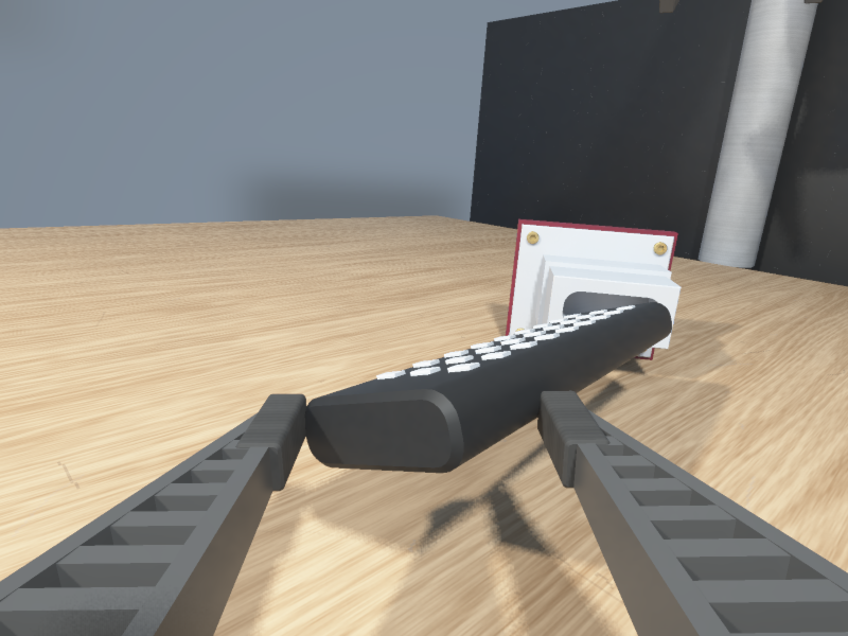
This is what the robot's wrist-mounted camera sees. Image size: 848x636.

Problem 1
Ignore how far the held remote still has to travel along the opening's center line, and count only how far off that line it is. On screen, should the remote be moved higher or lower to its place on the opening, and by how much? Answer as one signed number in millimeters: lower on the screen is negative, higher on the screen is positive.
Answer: -2 mm

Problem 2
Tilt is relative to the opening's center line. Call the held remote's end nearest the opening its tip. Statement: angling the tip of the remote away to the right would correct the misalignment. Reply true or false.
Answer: false

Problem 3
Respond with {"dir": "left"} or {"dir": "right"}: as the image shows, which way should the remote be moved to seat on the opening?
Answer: {"dir": "right"}

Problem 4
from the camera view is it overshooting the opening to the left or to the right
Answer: to the left

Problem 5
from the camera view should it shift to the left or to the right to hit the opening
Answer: to the right

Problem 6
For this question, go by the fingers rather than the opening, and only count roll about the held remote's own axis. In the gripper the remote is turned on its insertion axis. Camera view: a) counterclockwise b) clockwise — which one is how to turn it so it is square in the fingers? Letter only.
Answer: b

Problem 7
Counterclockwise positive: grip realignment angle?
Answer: -13°

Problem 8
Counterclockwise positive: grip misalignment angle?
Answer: +13°

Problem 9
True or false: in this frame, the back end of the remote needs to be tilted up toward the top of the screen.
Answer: False

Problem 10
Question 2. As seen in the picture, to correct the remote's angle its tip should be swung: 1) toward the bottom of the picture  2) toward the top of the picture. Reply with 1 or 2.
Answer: 2

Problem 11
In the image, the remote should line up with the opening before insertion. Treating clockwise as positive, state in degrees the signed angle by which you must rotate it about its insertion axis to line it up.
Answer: +20°

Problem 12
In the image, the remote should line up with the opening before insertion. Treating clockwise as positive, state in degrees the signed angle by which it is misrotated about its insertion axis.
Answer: -20°

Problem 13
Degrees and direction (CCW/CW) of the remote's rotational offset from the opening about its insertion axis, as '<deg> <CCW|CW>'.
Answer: 20 CCW
